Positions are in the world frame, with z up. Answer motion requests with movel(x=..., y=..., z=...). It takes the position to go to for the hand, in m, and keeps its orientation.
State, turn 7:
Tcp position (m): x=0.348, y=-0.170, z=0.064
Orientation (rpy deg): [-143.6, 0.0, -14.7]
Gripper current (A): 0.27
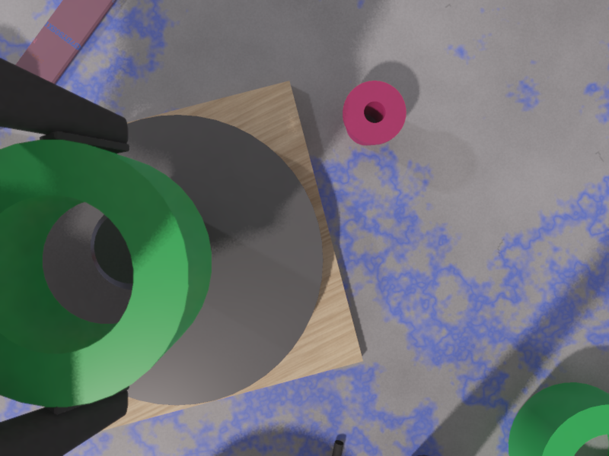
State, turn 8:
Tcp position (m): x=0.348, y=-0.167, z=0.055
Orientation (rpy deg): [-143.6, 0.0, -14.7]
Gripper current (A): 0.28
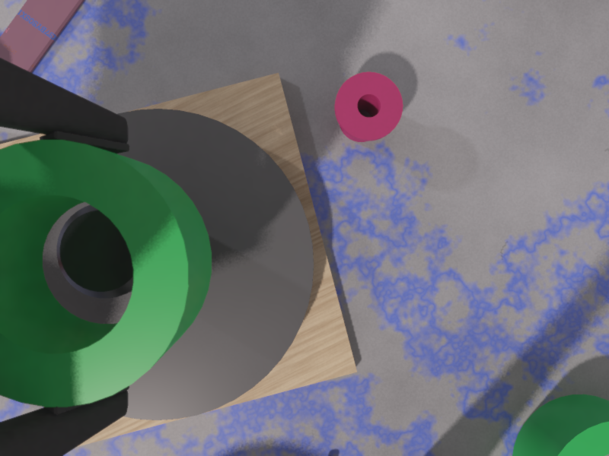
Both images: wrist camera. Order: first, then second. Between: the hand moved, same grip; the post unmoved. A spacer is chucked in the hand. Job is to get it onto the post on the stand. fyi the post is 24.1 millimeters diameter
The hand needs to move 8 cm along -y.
movel(x=0.348, y=-0.247, z=0.055)
